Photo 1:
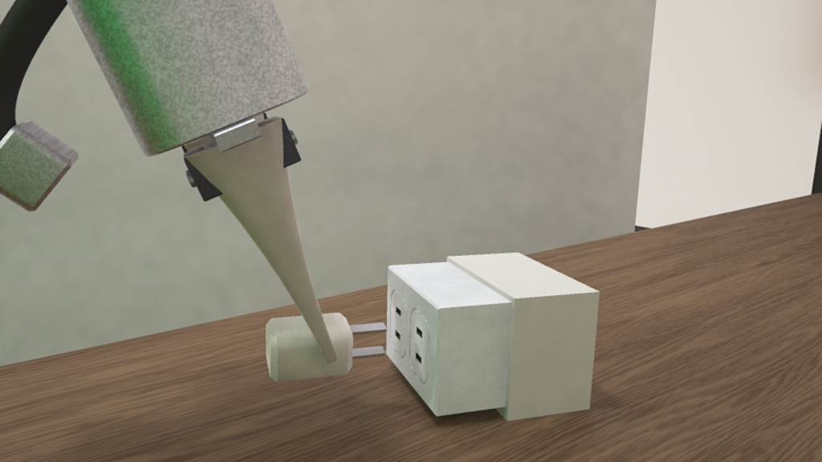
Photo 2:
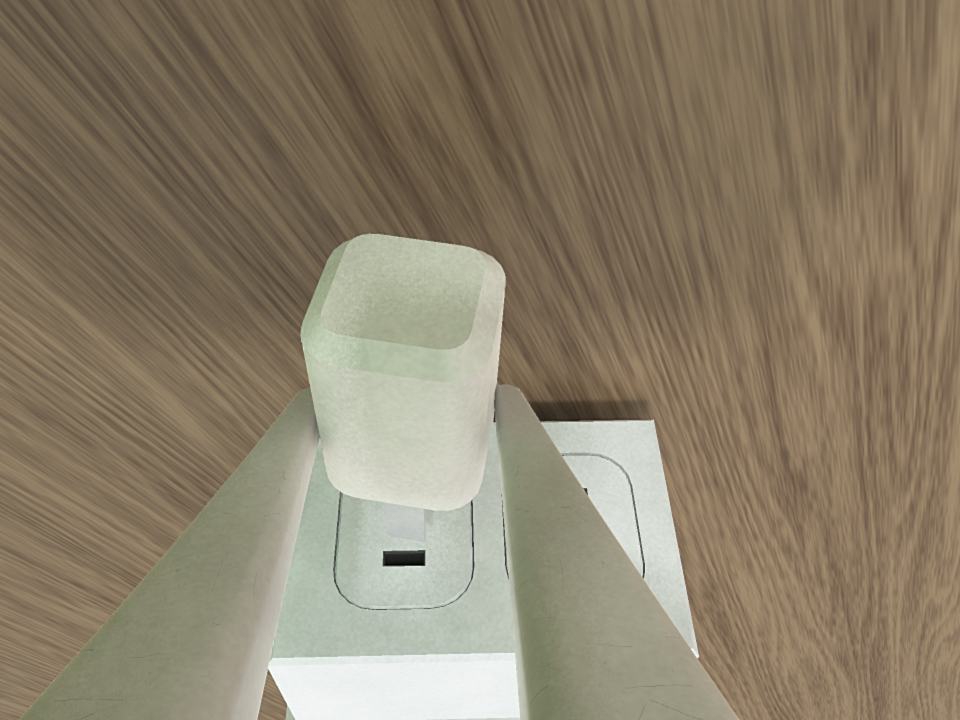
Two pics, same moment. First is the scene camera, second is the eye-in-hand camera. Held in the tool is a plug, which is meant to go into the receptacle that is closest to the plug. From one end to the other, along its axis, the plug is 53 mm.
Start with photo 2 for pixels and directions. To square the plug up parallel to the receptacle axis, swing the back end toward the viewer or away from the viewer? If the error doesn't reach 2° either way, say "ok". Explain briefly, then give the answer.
Leading end at (414, 503)
50 mm back along its center line: (406, 305)
If it were straight, that would be at (397, 309)
The difference has a component of 3.0 px away from the viewer
At about 5.81 px/mm, that's 3.0 / 5.81 = 0.5 mm
Its back end leans asin(0.5 / 50) = 1° that way, so its leading end points toward the viewer
Answer: ok

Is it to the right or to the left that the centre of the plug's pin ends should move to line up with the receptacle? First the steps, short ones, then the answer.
Leading end at (414, 503), receptacle at (405, 527)
Gap along the axis ≈ 15.9 mm
Pushed straight in, it lands at (418, 545)
Its miss has a component of 11.7 px to the right
Scale that way ≈ 5.31 px/mm
Offset = 11.7 / 5.31 = 2.2 mm
Answer: Left

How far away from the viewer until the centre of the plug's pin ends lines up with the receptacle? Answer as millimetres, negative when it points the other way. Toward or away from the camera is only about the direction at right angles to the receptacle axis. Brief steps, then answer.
Photo 2: leading end at (414, 503), receptacle at (405, 527)
Photo 1: leading end at (384, 338), receptacle at (419, 345)
Let g be the gap along the axis, d the offset away from photo 2's camera, and s the offset to the right in photo 2
s ≈ 2.2 mm
In photo 2 it looks 3.8 mm out along the axis: 0.47 g + 0.88 d - 0.01 s = 3.8
In photo 1 it looks 15.4 mm out along the axis: 0.95 g + 0.09 d + 0.31 s = 15.4
Solving: g = 15.9 mm, d = -4.1 mm
Answer: +4.1

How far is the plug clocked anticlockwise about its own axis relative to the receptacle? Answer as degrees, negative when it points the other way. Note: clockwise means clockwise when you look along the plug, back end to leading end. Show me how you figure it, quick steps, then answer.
Across its leading end, its midline runs from (397, 500) to (432, 506)
Matched to the receptacle, that would run from (396, 503) to (433, 503)
So it's rolled about 11° clockwise
Answer: -11

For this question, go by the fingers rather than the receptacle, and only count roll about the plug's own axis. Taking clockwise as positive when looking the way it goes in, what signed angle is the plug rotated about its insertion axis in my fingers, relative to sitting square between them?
11°

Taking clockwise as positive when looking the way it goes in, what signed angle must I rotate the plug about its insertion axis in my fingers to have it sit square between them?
-11°

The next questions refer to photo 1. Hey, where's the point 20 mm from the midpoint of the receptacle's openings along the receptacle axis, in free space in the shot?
(377, 349)

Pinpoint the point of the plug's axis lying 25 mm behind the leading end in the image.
(331, 344)

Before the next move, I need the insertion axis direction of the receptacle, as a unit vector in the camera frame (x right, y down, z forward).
[0.95, -0.04, 0.32]

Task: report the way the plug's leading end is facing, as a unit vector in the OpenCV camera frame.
[0.95, -0.05, 0.30]

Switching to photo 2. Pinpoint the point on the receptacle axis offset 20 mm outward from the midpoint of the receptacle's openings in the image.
(398, 472)

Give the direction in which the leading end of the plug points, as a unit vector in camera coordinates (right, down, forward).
[-0.04, 0.64, 0.77]

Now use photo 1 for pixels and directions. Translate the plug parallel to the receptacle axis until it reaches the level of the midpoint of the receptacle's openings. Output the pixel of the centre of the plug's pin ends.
(417, 335)

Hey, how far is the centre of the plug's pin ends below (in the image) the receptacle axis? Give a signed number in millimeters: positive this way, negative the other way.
-4.4

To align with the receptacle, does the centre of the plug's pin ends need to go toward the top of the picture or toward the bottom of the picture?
Down
